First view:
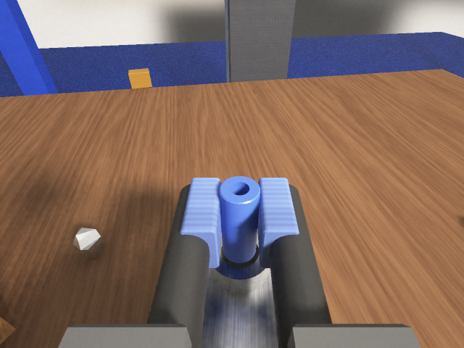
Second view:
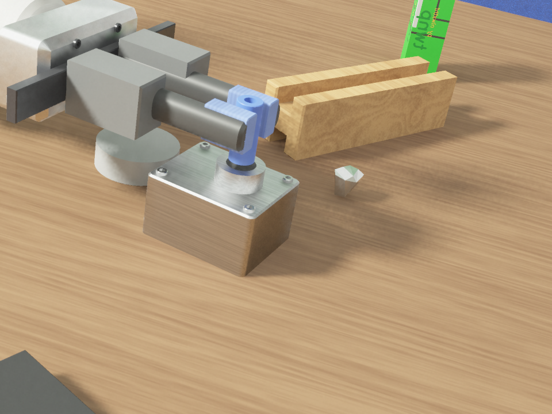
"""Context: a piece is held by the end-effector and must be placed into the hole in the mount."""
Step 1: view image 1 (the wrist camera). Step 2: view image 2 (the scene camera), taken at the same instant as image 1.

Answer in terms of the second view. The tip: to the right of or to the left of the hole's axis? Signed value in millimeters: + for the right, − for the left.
-0.3
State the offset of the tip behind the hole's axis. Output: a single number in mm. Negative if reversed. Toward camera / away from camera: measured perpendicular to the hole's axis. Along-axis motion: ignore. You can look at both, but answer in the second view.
+0.4
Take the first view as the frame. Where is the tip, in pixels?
[239, 248]
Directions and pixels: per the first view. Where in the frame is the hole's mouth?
[240, 250]
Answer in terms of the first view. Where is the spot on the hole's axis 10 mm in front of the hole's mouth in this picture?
[240, 234]
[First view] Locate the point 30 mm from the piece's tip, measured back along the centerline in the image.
[239, 192]
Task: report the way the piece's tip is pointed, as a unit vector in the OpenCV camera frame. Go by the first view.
[0.00, 0.77, 0.63]
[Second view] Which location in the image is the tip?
[241, 159]
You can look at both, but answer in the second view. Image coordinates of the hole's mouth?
[241, 163]
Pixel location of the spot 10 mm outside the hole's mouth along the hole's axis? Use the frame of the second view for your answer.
[244, 145]
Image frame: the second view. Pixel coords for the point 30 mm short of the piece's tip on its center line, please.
[250, 103]
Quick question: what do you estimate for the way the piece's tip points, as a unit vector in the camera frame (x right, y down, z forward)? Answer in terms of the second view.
[-0.16, 0.85, 0.50]
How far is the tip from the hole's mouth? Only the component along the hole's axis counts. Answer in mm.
2.2 mm
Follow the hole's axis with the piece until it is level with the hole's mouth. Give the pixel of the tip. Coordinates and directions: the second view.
[240, 163]
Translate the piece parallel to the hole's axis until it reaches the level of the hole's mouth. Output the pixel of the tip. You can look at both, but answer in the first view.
[239, 251]
